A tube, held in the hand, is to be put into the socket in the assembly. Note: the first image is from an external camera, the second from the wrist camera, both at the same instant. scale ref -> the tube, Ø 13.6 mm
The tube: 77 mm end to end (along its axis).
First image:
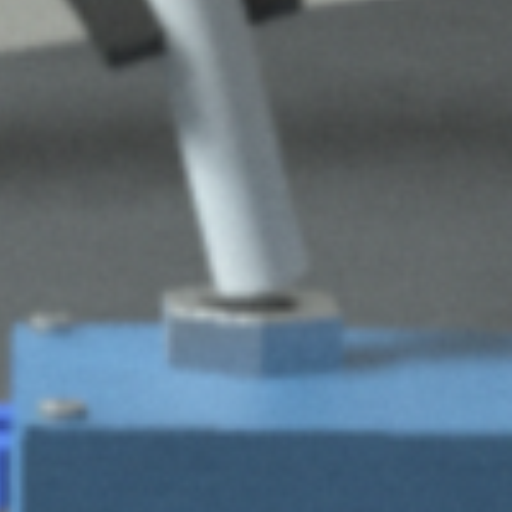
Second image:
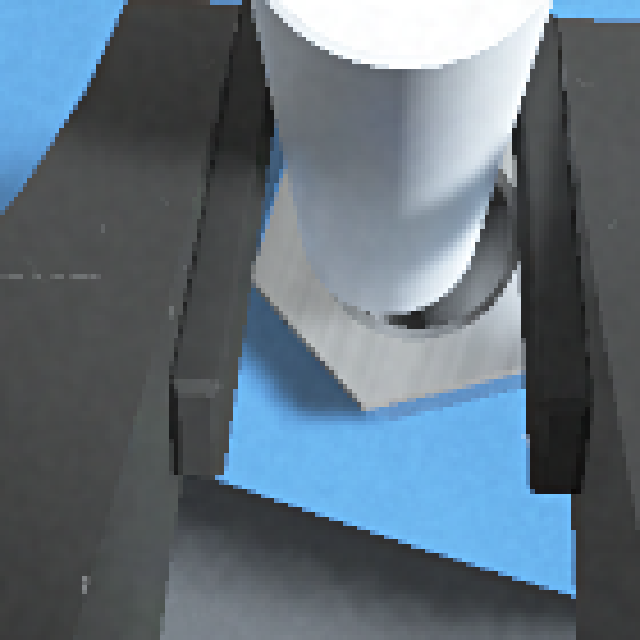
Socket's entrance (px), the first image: [253, 301]
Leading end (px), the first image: [262, 278]
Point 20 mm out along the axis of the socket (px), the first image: [257, 167]
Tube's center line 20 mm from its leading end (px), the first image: [230, 149]
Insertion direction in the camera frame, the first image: [-0.03, 1.00, 0.04]
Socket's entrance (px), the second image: [417, 234]
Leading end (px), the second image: [388, 227]
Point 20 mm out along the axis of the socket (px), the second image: [343, 185]
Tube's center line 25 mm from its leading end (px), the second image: [391, 162]
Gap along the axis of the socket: 3.5 mm
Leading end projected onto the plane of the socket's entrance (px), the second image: [400, 234]
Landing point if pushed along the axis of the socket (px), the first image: [261, 301]

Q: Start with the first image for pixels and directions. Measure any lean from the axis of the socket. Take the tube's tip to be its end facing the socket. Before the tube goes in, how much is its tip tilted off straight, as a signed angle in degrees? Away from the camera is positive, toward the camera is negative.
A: +6°

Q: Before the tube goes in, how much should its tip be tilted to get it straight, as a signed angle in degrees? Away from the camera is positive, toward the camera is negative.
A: -6°

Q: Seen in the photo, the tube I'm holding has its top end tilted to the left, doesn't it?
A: Yes

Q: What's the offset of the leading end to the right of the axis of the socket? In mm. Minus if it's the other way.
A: 1.3
